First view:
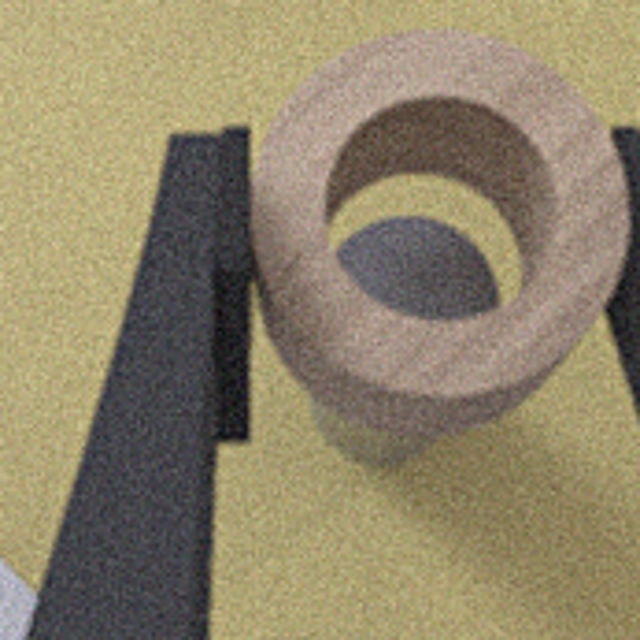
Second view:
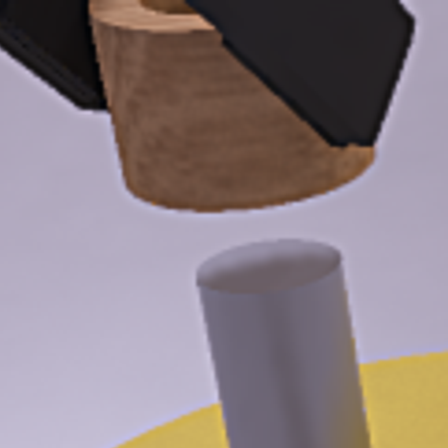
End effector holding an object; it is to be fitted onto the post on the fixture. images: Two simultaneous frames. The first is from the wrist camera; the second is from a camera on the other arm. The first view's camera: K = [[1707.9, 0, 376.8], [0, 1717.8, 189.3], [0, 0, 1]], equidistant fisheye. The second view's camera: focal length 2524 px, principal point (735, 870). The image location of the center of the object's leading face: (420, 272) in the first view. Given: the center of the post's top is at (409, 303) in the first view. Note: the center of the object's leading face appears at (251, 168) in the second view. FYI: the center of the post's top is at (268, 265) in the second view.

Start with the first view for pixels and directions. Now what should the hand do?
It's lined up and straight, so slide it straight on.
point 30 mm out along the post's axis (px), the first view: (441, 204)
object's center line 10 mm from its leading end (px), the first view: (430, 239)
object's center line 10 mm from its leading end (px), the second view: (235, 75)
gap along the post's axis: 11 mm
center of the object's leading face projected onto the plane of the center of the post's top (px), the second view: (268, 266)
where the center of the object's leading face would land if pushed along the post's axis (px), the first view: (410, 304)
